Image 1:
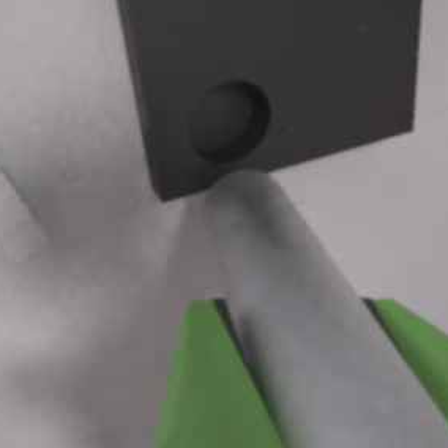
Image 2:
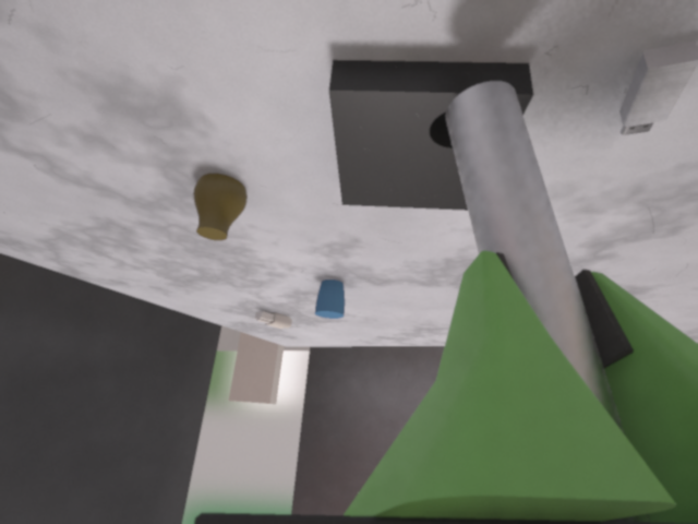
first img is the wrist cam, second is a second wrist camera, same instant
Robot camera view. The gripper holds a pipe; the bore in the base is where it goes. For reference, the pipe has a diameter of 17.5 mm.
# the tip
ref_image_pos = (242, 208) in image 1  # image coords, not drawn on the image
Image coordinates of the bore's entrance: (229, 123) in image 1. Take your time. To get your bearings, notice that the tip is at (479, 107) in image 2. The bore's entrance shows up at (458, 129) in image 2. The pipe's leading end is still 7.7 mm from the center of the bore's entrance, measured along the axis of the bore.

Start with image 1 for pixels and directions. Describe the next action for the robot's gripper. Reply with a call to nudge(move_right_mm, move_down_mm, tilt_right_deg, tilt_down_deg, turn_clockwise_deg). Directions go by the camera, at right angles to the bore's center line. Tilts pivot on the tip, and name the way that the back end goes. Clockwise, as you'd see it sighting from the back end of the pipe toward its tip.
nudge(-3.7, -16.7, 11, 1, 0)
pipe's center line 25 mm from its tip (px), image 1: (265, 256)
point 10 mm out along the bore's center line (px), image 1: (246, 135)
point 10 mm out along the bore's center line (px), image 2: (459, 155)
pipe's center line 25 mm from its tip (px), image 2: (503, 192)
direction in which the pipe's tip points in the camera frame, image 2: [-0.12, -0.94, 0.32]
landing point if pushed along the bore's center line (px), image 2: (478, 84)
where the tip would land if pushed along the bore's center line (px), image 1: (230, 195)

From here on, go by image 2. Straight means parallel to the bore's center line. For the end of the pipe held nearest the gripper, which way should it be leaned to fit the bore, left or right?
left

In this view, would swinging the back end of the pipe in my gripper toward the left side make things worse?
No

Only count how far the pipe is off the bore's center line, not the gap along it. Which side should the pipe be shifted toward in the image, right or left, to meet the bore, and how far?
Left, 6 mm
